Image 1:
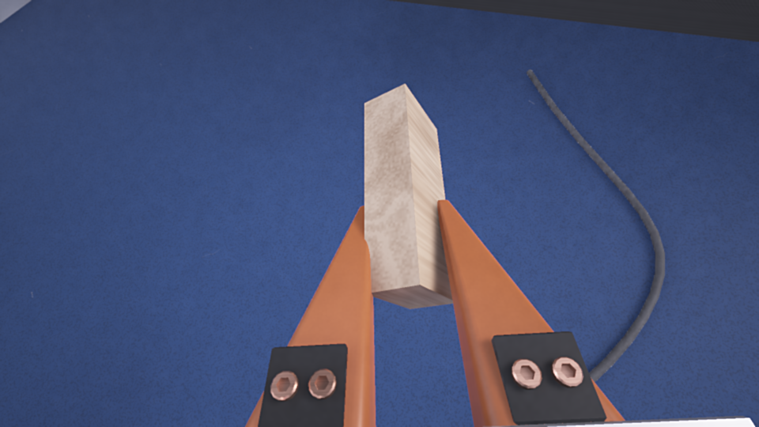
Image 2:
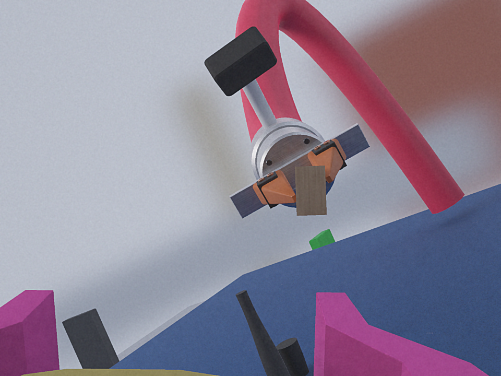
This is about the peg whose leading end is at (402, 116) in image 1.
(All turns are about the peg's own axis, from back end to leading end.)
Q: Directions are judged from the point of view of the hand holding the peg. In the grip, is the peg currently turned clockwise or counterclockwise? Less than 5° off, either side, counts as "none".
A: counterclockwise
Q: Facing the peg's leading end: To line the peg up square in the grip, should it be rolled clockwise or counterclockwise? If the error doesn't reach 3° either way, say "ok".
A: counterclockwise
